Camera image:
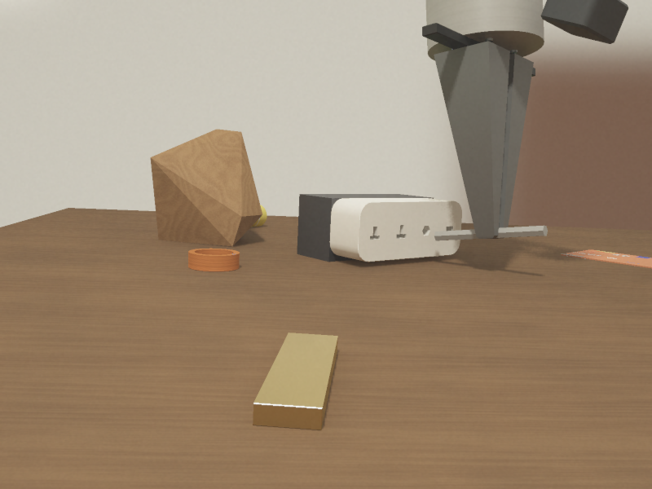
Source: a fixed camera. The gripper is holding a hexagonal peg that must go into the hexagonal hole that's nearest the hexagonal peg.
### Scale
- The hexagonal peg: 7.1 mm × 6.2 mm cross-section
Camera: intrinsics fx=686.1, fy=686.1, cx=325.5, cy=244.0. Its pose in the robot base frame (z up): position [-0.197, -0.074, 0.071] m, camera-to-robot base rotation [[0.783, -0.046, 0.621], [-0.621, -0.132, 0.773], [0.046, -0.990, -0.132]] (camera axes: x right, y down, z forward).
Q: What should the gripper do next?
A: Tilt the hexagonal peg's rear end 11° toward the bottom of the picture and 10° nearer to the camera, pivoting on its tip. Twist it 3° anticlockwise, as seen from its rear end. Move the hexagonal peg 3 mm toward the top of the picture and 3 mm nearer to the camera. Then slide it straight in.

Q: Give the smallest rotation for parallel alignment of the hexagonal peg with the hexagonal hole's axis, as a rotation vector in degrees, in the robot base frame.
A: [9, 0, -11]

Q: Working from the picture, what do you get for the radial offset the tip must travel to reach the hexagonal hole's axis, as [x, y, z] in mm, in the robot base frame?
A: [-2.4, 0.0, 2.9]

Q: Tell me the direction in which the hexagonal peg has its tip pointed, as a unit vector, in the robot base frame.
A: [-0.20, 0.97, -0.16]

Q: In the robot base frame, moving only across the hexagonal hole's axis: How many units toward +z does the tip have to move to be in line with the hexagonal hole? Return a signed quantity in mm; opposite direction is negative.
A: +3
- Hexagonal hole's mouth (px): (426, 230)
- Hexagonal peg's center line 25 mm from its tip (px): (470, 234)
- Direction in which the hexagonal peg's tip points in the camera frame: [-0.76, 0.04, 0.65]
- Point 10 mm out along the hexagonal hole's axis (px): (437, 232)
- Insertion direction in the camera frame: [-0.62, -0.13, 0.77]
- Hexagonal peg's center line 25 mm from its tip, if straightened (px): (465, 240)
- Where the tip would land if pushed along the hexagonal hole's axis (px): (428, 234)
